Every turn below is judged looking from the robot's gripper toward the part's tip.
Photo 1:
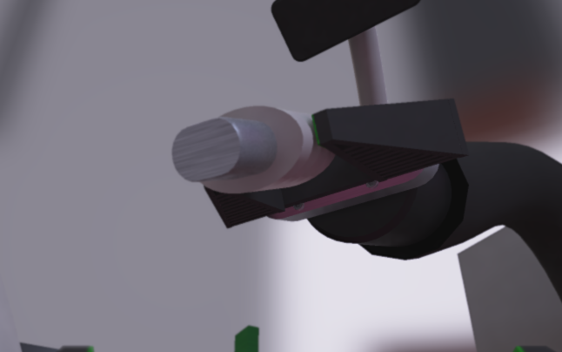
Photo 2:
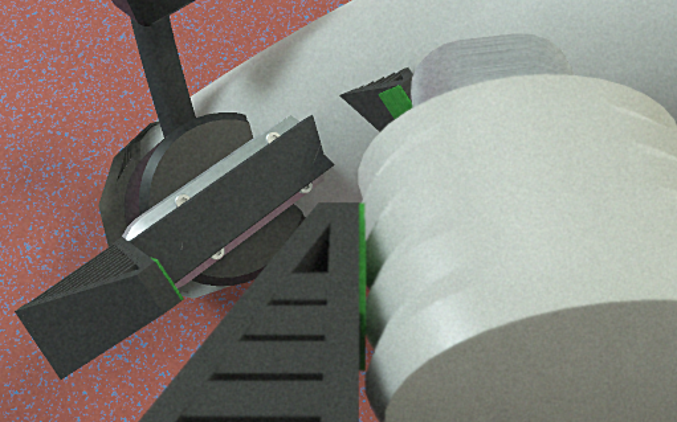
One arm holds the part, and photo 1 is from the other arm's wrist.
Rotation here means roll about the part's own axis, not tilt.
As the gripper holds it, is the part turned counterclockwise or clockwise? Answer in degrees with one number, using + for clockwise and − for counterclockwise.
-7

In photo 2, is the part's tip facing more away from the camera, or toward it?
Away
